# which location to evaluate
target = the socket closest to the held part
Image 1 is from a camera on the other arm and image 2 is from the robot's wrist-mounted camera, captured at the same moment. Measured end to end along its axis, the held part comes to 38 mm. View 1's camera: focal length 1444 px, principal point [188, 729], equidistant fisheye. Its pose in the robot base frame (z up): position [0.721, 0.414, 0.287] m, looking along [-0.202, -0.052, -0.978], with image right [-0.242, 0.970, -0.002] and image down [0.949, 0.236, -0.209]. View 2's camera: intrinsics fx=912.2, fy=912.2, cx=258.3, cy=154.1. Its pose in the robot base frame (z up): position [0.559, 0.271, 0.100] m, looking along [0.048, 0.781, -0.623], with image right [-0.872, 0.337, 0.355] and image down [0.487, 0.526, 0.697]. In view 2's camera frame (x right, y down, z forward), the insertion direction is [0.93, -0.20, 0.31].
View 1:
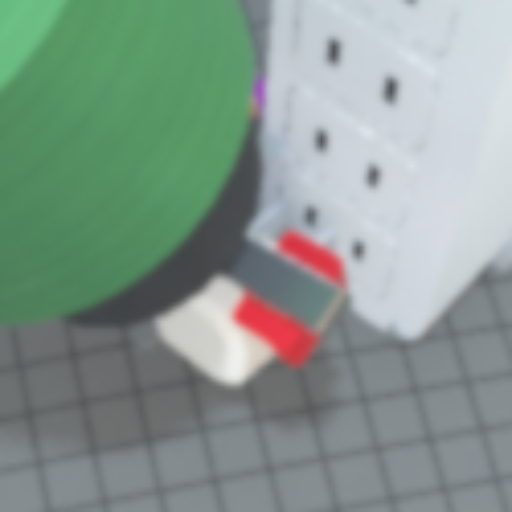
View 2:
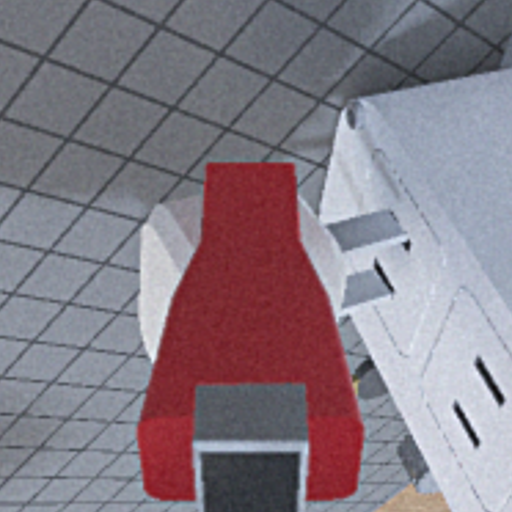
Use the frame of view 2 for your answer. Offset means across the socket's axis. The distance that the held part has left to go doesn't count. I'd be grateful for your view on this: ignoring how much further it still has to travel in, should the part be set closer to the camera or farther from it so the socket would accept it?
farther

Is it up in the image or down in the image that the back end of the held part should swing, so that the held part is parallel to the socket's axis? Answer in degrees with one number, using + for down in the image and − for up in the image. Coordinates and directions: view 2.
-1

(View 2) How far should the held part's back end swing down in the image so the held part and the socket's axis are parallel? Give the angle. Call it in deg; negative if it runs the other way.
-1

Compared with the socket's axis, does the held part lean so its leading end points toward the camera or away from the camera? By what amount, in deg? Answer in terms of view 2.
away, 6°

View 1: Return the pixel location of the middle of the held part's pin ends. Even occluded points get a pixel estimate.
[312, 222]

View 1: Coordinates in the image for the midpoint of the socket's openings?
[334, 233]

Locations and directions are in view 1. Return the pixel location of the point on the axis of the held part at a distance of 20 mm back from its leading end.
[245, 274]

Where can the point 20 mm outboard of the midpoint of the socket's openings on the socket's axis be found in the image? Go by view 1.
[274, 293]

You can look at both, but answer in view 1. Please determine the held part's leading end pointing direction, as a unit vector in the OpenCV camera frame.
[0.71, -0.67, 0.22]

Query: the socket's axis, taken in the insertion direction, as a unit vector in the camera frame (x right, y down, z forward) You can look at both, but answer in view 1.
[0.65, -0.74, 0.16]

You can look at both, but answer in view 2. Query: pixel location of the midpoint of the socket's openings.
[391, 255]

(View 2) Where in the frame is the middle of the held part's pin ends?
[390, 254]

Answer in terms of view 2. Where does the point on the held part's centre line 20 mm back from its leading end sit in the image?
[279, 286]

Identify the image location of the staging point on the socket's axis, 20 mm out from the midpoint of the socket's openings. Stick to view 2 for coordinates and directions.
[278, 284]

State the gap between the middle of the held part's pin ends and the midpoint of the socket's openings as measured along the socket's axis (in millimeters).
2.4 mm

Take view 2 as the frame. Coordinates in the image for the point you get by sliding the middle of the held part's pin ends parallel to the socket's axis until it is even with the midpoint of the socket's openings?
[403, 251]

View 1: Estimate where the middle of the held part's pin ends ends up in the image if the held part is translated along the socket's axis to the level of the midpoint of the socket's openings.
[319, 215]
